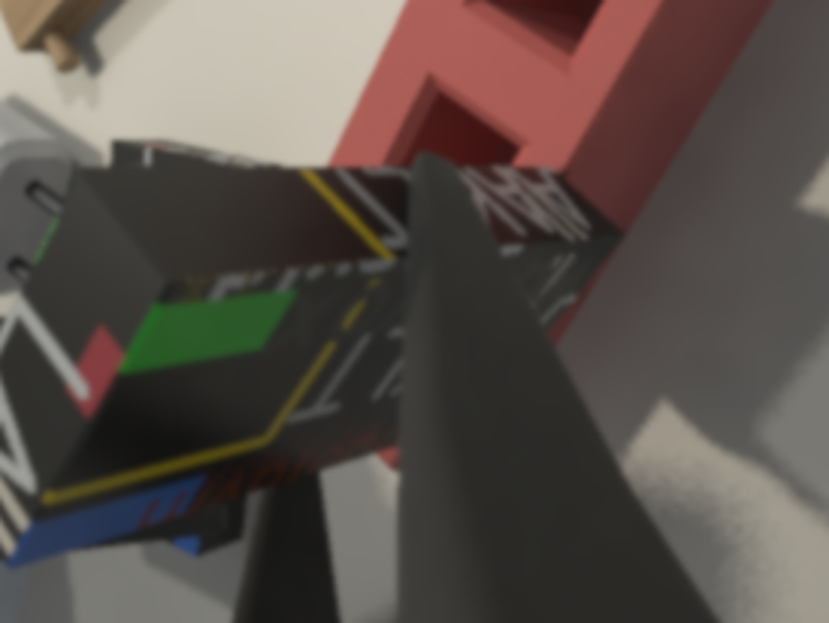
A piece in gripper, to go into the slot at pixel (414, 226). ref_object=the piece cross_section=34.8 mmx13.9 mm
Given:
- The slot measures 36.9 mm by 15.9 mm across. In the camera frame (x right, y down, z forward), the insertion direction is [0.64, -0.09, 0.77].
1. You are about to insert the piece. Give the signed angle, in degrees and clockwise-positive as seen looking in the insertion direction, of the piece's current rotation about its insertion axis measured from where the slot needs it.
+6°

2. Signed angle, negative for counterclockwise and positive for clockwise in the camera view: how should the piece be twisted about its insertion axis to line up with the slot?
-6°

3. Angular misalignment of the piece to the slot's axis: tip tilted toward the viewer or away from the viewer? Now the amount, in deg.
0°

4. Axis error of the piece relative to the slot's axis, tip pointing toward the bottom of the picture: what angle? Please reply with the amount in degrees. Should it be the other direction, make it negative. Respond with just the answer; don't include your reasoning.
1

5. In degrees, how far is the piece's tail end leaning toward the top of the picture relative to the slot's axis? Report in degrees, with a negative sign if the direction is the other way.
1

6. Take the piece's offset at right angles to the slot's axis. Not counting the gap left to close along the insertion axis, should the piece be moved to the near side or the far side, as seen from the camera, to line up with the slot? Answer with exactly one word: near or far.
far

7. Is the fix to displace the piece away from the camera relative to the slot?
Yes

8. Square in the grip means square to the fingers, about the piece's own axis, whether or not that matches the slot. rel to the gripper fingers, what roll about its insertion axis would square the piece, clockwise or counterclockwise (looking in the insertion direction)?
counterclockwise

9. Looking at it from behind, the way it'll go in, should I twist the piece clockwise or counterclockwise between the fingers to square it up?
counterclockwise

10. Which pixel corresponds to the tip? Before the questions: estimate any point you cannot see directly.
x=514, y=297

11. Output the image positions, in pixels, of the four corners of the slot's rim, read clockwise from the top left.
x=432, y=88, x=515, y=148, x=397, y=358, x=326, y=295

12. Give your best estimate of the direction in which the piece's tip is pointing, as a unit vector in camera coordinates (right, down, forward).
[0.64, -0.06, 0.77]

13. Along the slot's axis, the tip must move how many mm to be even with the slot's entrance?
0.8 mm

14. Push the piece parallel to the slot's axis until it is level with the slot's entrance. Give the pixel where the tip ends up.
x=517, y=296

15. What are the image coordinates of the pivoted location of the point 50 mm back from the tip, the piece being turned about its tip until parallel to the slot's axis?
x=272, y=349
